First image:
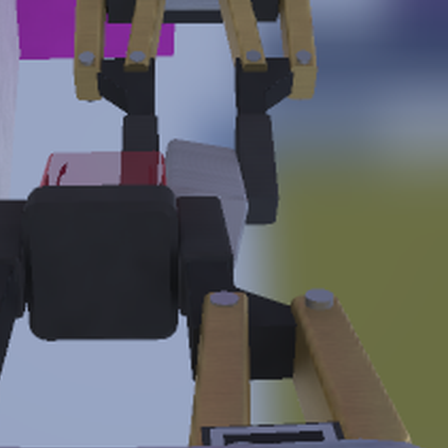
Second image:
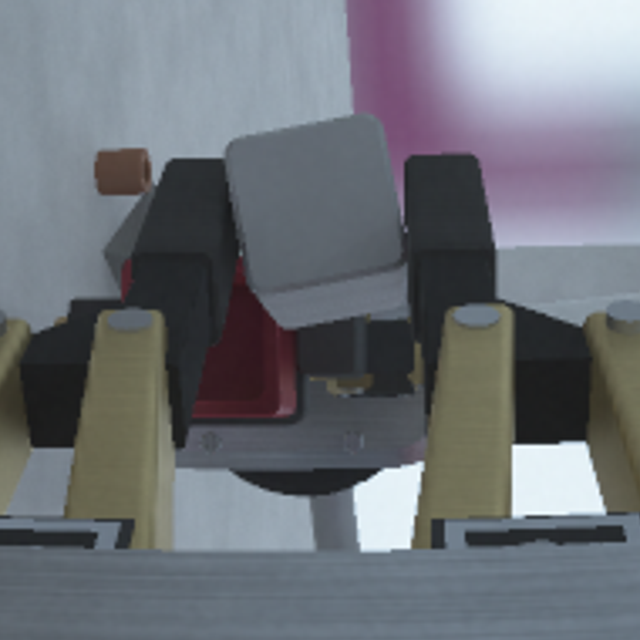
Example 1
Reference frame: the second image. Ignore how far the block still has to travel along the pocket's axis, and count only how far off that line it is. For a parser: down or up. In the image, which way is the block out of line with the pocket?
up

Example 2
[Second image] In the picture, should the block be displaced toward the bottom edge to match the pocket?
Yes

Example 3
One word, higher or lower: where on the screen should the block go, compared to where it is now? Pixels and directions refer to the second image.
lower

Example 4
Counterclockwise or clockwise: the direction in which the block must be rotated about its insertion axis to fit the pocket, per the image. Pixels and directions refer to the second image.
clockwise

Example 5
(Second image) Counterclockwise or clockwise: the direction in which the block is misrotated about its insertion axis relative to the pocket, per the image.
counterclockwise

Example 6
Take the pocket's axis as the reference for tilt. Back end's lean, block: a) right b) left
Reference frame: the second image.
a

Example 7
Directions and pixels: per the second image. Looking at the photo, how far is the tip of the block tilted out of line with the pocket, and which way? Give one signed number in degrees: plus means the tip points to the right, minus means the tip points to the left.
-2°

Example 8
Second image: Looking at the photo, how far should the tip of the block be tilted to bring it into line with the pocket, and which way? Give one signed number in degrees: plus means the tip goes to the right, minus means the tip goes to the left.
2°

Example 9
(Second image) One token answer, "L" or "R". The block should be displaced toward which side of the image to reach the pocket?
L

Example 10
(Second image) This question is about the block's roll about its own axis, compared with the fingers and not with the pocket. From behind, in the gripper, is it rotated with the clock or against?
against

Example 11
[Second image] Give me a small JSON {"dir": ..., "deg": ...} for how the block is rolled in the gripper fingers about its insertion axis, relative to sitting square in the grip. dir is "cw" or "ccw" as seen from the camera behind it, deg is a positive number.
{"dir": "ccw", "deg": 10}

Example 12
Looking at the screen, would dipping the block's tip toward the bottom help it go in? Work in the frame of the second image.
No

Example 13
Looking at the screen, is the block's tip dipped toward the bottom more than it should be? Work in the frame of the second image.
Yes

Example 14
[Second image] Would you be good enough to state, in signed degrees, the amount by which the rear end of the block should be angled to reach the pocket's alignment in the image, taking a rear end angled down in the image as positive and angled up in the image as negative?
+2°
